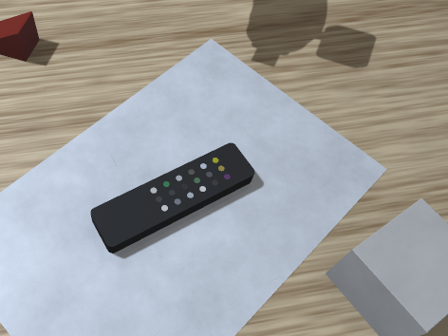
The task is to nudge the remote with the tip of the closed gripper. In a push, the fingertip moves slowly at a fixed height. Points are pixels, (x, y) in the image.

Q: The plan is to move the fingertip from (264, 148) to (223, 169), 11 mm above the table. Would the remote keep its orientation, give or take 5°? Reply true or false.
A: true

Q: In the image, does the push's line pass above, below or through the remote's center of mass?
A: Through it

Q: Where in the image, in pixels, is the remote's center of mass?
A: (174, 195)

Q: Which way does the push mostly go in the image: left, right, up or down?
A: left
